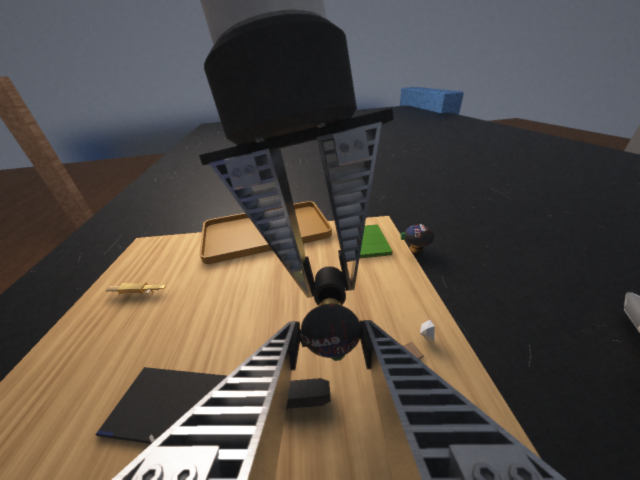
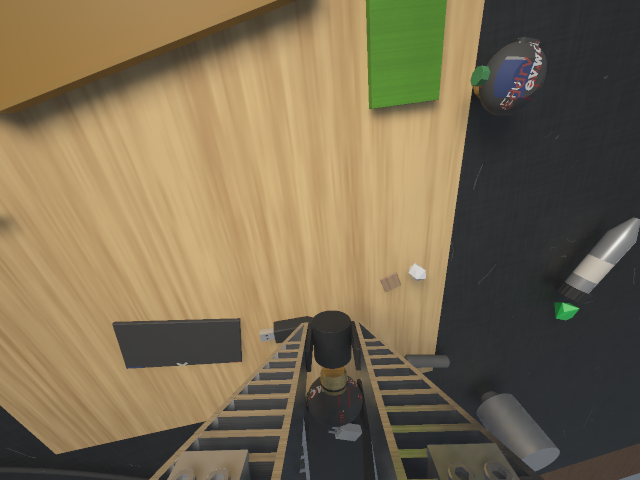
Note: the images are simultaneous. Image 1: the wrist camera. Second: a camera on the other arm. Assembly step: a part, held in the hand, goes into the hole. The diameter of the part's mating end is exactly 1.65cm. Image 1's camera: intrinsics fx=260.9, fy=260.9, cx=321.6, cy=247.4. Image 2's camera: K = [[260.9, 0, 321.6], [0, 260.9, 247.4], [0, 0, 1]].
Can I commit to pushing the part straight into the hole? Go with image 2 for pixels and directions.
Yes. It's lined up and straight, so guide it straight in.
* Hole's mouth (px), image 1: [330, 297]
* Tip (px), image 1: [330, 306]
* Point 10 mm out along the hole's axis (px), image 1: [330, 306]
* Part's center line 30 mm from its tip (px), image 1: [331, 341]
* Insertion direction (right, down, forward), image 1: [0.01, -0.43, 0.90]
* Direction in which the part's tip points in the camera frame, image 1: [0.01, -0.43, 0.90]
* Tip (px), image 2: [333, 369]
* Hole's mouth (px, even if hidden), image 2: [332, 355]
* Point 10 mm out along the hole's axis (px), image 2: [333, 368]
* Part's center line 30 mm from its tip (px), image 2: [335, 406]
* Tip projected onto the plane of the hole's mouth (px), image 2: [332, 355]
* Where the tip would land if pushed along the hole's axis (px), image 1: [330, 297]
